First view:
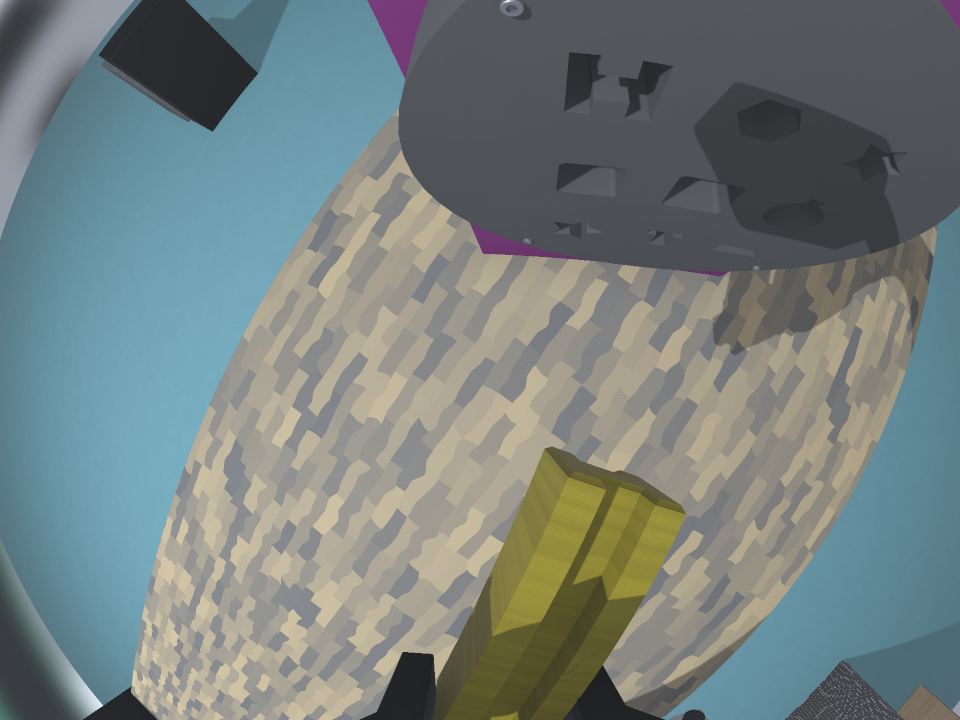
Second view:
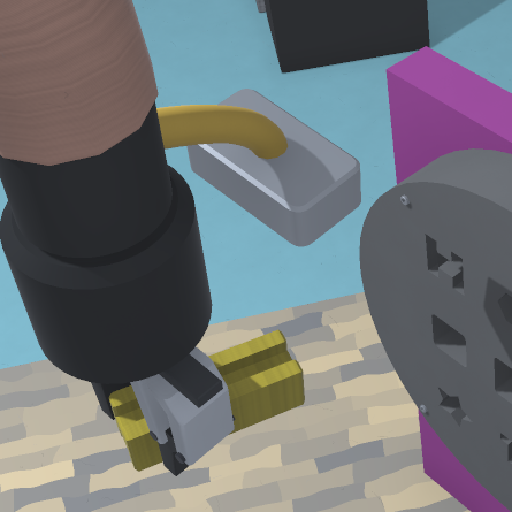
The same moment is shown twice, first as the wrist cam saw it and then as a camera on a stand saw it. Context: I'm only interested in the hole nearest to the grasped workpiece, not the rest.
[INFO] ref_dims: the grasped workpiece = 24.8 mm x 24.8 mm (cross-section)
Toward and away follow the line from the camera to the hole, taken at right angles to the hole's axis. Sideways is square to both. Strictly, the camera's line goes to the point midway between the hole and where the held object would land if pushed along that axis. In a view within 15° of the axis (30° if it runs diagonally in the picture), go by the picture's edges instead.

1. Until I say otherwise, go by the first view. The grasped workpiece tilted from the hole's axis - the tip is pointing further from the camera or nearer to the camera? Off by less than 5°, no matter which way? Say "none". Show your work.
If it were straight, the grasped workpiece would be seen about 104° from end-on
It's seen about 97° from end-on
Its back end leans 104 - 97 = 7° nearer to the camera, so its tip points further from the camera
Final answer: further
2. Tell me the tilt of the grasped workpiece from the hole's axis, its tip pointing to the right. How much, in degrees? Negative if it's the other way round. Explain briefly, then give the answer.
Tip at (611, 474)
50 mm back along its center line: (517, 661)
If it were straight, that would be at (574, 664)
The difference has a component of 55.0 px to the left
At about 4.18 px/mm, that's 55.0 / 4.18 = 13.2 mm
Its back end leans asin(13.2 / 50) = 15° that way, so its tip points to the right
Final answer: 15
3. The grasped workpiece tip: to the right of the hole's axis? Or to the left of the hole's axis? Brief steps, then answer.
Tip at (611, 474), hole at (614, 89)
Gap along the axis ≈ 92.8 mm
Pushed straight in, it lands at (618, 76)
Its miss has a component of 5.4 px to the right
Scale that way ≈ 3.9 px/mm
Offset = 5.4 / 3.9 = 1.4 mm
Final answer: right
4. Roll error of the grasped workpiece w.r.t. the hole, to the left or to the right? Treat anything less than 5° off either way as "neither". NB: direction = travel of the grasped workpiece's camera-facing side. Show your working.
Across its tip, its midline runs from (562, 457) to (656, 489)
Matched to the hole, that would run from (561, 455) to (659, 490)
So it's rolled about 7° to the right
Final answer: right
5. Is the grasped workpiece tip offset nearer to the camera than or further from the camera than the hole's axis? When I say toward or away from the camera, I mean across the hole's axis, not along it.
nearer
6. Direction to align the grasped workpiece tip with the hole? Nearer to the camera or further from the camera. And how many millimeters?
5.3 mm further
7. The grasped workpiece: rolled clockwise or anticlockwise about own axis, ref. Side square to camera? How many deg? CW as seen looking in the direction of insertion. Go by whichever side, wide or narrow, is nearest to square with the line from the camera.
23° clockwise
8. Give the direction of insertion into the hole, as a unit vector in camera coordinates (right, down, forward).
[0.08, -1.00, 0.02]
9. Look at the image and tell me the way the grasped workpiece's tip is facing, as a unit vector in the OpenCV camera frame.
[0.36, -0.93, 0.02]
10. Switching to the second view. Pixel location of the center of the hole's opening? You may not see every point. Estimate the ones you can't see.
(444, 264)
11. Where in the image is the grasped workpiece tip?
(293, 366)
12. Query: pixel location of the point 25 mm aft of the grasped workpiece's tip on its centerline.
(239, 387)
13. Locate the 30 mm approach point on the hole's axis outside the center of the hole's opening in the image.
(399, 297)
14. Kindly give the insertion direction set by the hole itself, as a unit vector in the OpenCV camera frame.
[0.69, -0.51, 0.51]
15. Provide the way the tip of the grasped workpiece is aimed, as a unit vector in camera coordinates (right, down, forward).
[0.87, -0.32, 0.38]
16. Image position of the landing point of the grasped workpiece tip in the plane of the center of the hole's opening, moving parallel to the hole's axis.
(444, 256)
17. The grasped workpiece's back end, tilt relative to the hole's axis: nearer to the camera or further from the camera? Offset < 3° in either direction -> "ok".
further
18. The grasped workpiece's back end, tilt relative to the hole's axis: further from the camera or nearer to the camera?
further
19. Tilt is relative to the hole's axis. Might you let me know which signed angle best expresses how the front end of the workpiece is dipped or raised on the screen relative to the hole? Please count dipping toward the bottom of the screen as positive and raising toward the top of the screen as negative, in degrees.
+14°
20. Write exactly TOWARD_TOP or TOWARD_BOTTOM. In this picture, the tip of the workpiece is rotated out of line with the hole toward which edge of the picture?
TOWARD_BOTTOM
